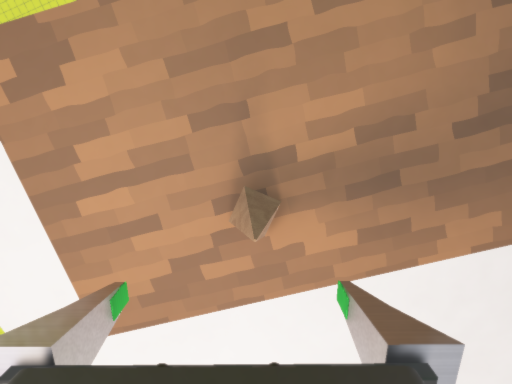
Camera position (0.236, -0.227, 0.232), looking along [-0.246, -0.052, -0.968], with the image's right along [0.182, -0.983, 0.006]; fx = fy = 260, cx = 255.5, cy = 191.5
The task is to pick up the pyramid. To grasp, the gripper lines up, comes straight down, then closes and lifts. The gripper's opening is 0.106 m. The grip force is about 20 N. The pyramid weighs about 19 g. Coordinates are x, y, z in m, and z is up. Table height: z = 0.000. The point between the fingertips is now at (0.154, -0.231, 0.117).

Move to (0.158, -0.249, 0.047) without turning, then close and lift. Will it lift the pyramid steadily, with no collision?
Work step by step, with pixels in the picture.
Open fingertips: (194, 232) and (332, 232)
Their height above the table: 0.047 m
Way in: clear.
The fingers overlap it by 0.016 m from their tips.
Width at the pads: 0.013 m
Once gripped, the pads press on it about 20° from head-on.
Weight: about 19 g
Center of mass: (254, 217), 0.000 m horizontally from the middle of where it's gripped
The pads can hold that.
Answer: Yes

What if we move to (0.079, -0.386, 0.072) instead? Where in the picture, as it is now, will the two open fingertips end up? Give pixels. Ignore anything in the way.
(350, 368) and (486, 367)

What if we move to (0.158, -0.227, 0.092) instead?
(141, 258) and (319, 257)
